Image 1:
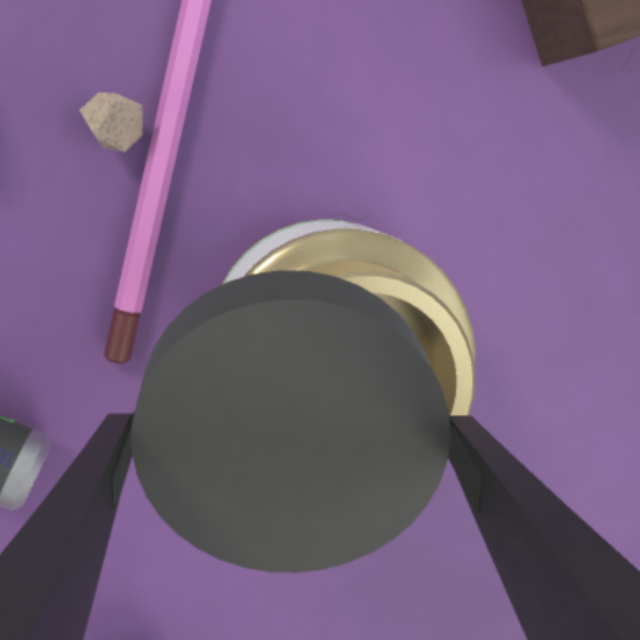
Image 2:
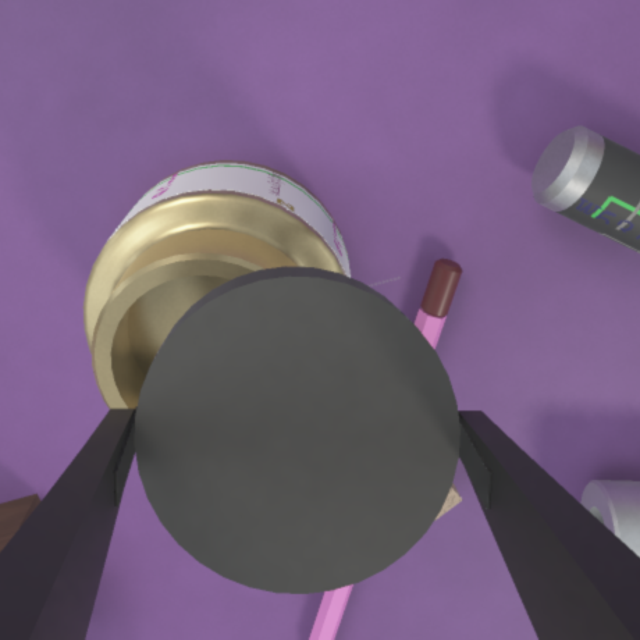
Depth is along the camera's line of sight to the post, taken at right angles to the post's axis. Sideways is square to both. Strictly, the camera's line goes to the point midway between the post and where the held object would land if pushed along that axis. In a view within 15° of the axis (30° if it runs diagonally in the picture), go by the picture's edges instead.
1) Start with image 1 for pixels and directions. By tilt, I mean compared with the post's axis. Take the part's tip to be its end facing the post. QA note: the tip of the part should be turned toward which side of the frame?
Left

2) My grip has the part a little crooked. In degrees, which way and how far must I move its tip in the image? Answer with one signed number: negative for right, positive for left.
9.8°

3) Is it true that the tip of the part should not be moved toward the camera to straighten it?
Yes

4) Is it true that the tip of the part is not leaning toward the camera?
No

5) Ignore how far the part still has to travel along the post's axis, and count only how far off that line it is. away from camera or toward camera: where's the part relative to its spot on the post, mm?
toward camera, 10.0 mm

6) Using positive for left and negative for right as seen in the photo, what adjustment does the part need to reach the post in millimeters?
-15.4 mm

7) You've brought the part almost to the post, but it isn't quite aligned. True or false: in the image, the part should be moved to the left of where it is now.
False

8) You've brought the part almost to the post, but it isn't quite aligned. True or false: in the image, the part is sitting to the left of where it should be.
True
